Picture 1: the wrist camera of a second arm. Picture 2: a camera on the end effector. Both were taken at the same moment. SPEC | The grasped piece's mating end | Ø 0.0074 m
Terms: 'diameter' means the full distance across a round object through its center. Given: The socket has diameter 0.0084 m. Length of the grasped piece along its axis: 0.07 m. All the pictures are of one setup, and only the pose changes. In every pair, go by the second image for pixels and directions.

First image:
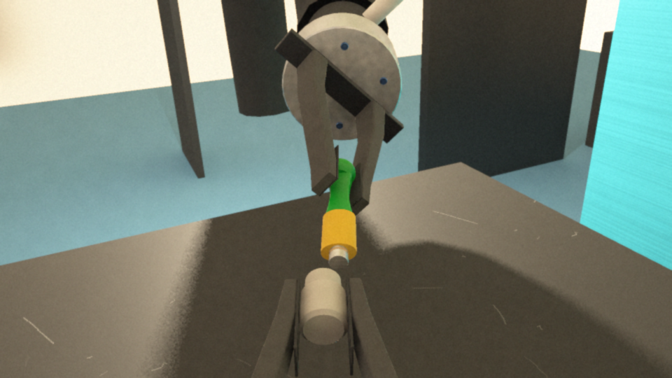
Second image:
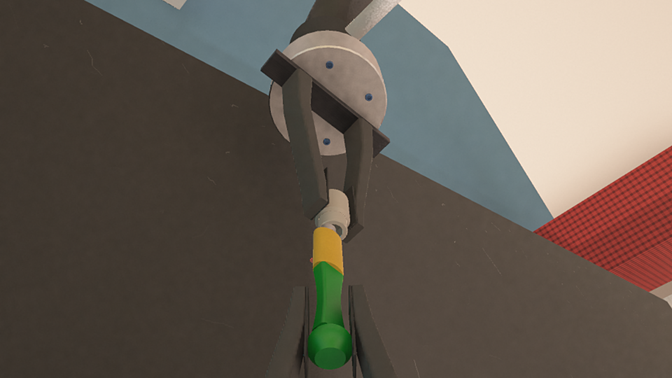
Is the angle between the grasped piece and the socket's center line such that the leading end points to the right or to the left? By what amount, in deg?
0°

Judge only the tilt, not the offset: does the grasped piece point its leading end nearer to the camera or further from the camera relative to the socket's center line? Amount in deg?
Further, 3°
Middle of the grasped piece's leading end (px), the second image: (327, 230)

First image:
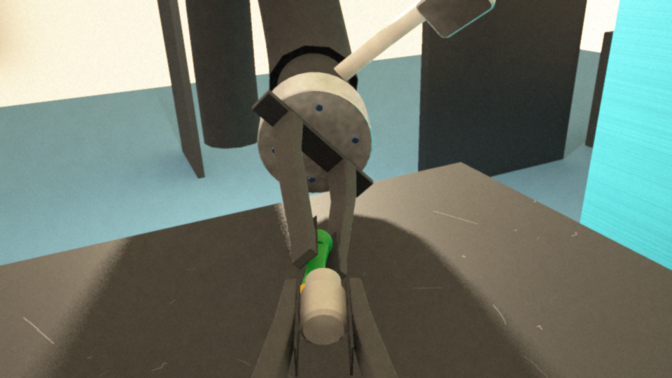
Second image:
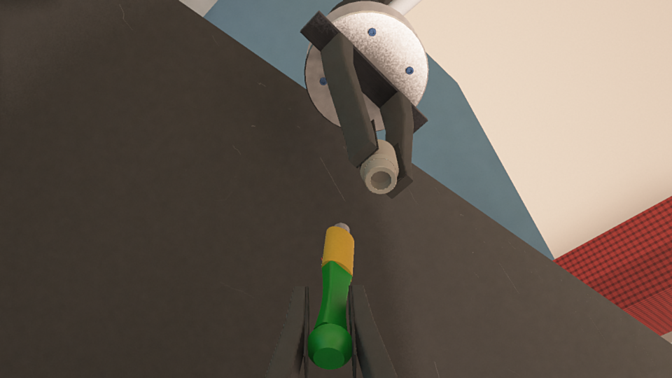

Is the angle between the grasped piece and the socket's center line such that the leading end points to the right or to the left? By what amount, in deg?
Right, 3°

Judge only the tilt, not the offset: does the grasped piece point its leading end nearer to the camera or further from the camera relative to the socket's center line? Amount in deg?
0°
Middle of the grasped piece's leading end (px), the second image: (341, 229)
